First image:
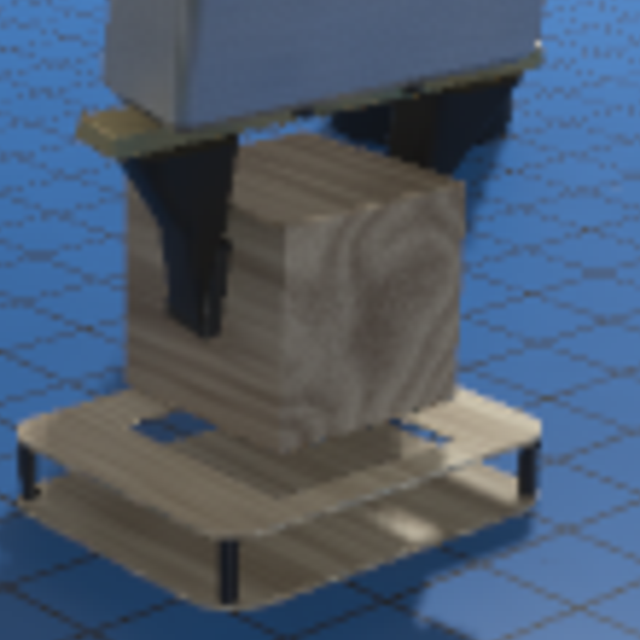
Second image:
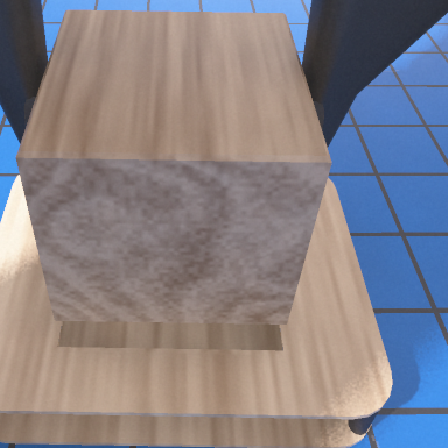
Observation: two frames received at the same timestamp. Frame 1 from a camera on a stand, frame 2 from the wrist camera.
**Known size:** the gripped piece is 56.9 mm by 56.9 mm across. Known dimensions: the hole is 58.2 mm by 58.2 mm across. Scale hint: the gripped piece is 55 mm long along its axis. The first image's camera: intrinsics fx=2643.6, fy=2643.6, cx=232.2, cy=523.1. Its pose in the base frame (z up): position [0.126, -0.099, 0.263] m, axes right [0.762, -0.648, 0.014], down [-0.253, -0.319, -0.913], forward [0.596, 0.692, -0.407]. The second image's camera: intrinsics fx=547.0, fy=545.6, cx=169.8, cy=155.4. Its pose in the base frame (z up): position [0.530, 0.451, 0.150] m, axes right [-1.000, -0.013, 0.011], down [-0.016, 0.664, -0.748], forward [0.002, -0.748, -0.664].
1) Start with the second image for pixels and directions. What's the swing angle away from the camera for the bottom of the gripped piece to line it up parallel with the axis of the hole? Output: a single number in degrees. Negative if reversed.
0
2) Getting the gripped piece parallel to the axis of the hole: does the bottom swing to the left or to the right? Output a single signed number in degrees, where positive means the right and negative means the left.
0
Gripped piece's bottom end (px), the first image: (290, 394)
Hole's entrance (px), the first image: (288, 429)
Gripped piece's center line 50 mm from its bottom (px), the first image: (295, 196)
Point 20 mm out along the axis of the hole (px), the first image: (290, 353)
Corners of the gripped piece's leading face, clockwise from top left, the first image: (131, 387), (299, 339), (450, 401), (279, 455)
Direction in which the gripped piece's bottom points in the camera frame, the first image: [-0.02, 0.91, 0.41]
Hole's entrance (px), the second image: (171, 256)
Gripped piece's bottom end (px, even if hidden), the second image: (171, 235)
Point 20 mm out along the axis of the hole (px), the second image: (172, 210)
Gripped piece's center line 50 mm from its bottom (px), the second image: (174, 90)
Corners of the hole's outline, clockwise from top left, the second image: (86, 185), (259, 188), (284, 349), (57, 345)
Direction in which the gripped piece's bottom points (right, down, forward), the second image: [-0.01, 0.75, 0.66]
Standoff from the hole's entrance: 9.4 mm
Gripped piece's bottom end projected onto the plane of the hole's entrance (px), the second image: (171, 256)
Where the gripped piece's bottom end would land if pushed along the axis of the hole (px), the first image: (289, 429)
